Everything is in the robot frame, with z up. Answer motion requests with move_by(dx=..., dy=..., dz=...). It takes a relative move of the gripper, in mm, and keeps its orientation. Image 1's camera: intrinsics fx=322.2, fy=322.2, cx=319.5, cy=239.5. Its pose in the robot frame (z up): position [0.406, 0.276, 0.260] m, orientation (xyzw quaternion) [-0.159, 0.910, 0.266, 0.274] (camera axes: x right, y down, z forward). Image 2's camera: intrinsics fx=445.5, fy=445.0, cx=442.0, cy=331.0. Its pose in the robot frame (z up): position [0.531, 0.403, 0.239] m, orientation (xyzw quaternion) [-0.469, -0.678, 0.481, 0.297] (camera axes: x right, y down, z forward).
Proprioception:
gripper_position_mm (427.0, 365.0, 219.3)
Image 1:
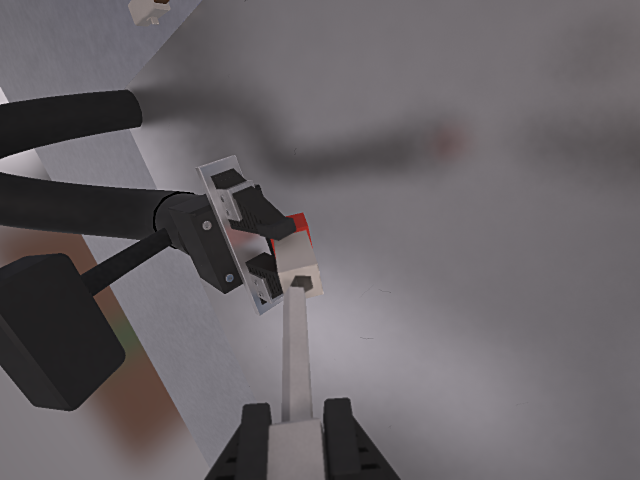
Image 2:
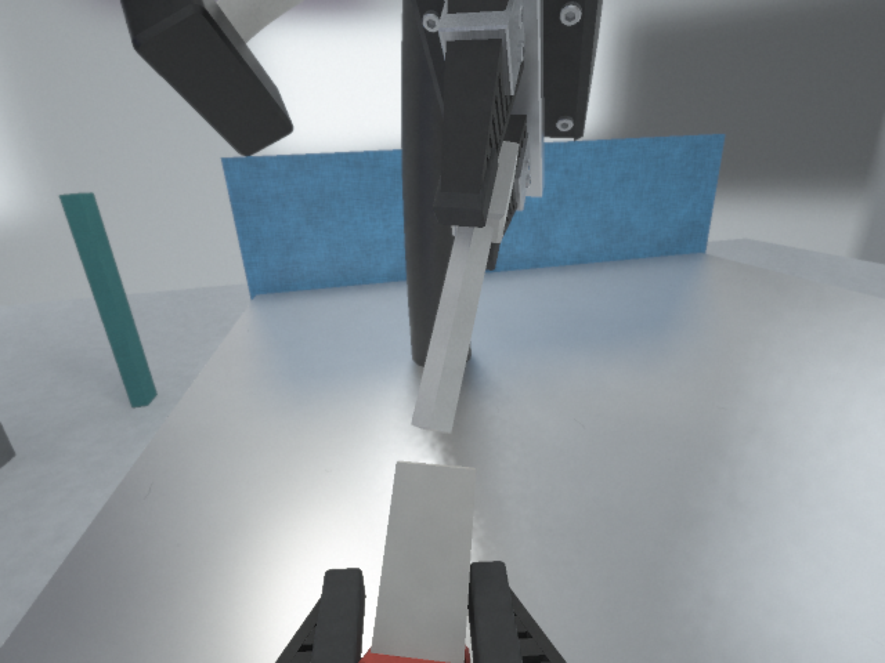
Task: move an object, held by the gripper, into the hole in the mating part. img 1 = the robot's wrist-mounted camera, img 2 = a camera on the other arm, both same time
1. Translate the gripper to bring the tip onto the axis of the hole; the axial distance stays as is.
move_by(dx=-2.8, dy=1.0, dz=-2.6)
